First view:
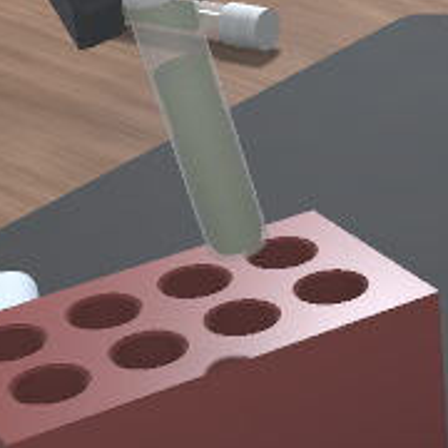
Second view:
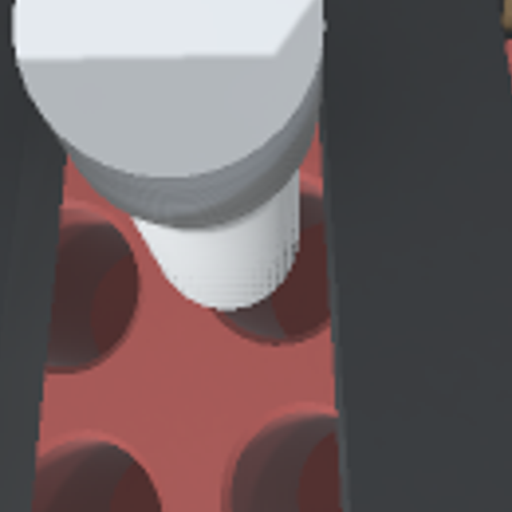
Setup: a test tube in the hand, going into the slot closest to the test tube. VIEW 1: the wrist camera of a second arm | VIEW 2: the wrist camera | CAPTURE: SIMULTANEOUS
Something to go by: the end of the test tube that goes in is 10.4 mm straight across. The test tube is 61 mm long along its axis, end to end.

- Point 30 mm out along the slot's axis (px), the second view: (180, 197)
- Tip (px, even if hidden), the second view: (225, 233)
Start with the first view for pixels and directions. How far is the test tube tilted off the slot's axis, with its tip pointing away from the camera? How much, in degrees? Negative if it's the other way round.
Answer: 4
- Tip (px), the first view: (239, 245)
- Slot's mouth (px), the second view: (276, 254)
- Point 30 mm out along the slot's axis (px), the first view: (223, 154)
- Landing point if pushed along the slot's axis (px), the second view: (264, 255)
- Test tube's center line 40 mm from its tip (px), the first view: (169, 32)
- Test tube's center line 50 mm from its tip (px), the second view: (183, 78)
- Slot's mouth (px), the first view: (242, 317)
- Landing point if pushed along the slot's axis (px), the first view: (247, 315)
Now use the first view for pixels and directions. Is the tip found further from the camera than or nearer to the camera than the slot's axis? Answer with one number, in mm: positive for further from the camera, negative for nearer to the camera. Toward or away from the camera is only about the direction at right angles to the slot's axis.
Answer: 0
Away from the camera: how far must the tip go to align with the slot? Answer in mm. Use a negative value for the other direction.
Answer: 0
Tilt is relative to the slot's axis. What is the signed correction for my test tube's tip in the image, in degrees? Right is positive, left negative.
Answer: -10°
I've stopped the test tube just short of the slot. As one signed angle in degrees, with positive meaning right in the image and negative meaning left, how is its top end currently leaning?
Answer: -10°
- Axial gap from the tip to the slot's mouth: 13 mm
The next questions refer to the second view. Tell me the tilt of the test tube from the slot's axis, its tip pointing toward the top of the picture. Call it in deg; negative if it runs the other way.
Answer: 0
